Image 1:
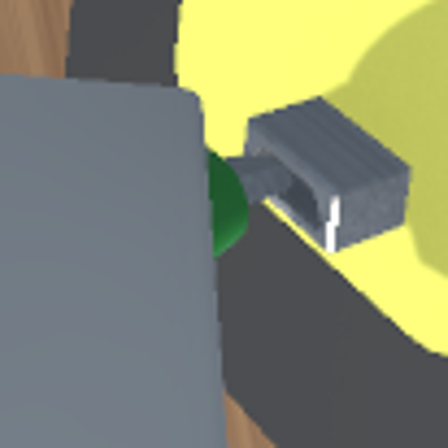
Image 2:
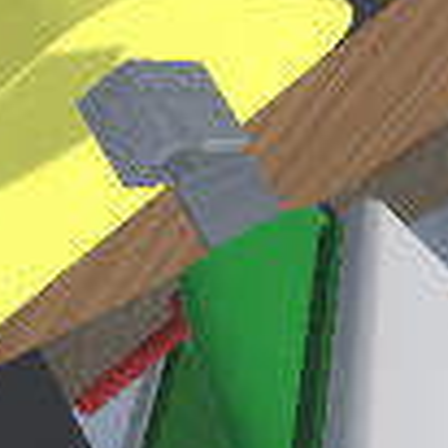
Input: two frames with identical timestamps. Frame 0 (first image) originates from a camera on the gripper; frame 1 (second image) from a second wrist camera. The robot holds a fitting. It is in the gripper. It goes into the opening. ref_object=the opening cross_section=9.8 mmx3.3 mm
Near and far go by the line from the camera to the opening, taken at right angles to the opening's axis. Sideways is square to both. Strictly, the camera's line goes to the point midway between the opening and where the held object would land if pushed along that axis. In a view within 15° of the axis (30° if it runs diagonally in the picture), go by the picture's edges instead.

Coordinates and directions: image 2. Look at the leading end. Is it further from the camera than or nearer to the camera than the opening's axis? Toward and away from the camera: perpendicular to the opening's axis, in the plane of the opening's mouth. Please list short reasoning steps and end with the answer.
Image 2: leading end at [204, 167], opening at [191, 165]
Image 1: leading end at [267, 168], opening at [284, 184]
Let g be the gap along the axis, d the offset away from image 2's camera, and s the offset to the right in image 2
s ≈ 0.8 mm
In image 2 it looks 0.7 mm out along the axis: 0.96 g + 0.26 d = 0.7
In image 1 it looks -1.8 mm across the axis (down is positive): -0.93 d + 0.36 s = -1.8
Solving: g = 0.1 mm, d = 2.2 mm
Answer: Further

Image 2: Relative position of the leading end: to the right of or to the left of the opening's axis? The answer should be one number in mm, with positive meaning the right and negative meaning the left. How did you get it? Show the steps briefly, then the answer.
Leading end at [204, 167], opening at [191, 165]
Gap along the axis ≈ 0.1 mm
Pushed straight in, it lands at [203, 166]
Its miss has a component of 10.1 px to the right
Scale that way ≈ 12.17 px/mm
Offset = 10.1 / 12.17 = 0.8 mm
Answer: 0.8

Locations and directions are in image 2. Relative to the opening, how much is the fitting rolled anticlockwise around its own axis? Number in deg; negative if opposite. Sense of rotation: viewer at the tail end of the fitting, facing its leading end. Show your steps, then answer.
Across its leading end, its midline runs from [172, 179] to [234, 156]
Matched to the opening, that would run from [183, 169] to [223, 166]
So it's rolled about 25° anticlockwise
Answer: 25
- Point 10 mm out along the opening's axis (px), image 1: [191, 217]
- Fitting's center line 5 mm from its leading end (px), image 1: [221, 183]
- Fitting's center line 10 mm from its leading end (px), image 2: [263, 268]
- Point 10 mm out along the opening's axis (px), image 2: [251, 268]
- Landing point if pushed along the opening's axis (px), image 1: [268, 167]
